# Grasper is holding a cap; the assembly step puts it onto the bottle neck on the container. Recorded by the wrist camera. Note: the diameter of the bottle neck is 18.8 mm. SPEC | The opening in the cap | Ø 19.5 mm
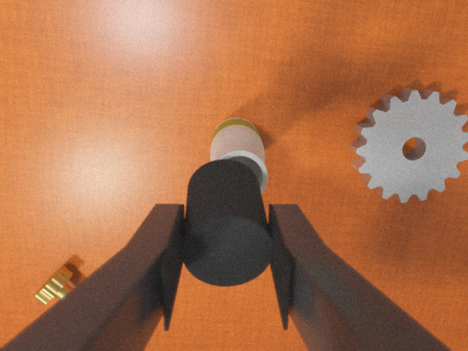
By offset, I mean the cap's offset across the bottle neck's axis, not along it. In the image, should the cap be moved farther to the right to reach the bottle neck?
Yes
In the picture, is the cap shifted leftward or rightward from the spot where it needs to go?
It's shifted leftward.
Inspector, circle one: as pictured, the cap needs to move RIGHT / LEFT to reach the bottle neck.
Right
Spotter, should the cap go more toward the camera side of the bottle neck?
Yes
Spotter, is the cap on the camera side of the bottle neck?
No
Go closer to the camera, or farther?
Closer.
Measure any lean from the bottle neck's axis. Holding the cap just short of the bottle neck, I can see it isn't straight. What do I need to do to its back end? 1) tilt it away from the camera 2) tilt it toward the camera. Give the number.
2
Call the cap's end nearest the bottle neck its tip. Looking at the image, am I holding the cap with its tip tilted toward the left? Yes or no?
Yes
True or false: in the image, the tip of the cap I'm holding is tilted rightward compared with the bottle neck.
False
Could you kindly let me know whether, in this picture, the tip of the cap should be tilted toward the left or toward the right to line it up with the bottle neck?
The tip should be tilted toward the right.
